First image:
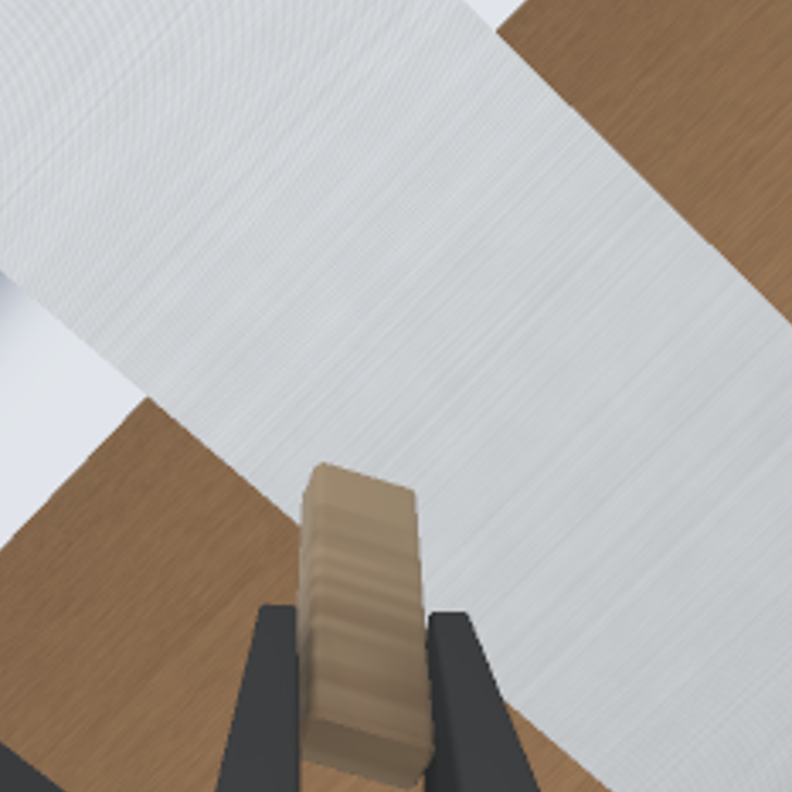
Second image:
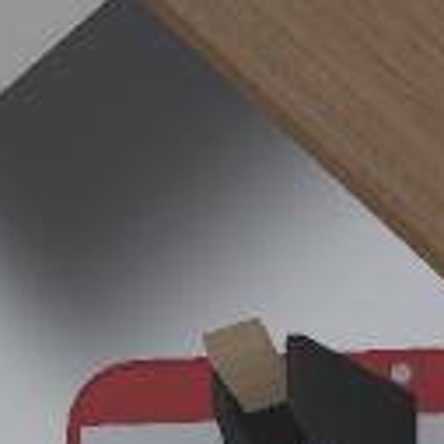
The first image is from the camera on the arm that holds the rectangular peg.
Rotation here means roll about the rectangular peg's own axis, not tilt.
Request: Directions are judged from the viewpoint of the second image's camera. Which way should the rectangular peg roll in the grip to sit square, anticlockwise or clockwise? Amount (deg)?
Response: Clockwise, 16°

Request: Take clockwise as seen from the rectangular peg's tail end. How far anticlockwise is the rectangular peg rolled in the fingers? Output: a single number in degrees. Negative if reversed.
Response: -16

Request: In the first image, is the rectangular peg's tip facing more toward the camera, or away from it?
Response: Away
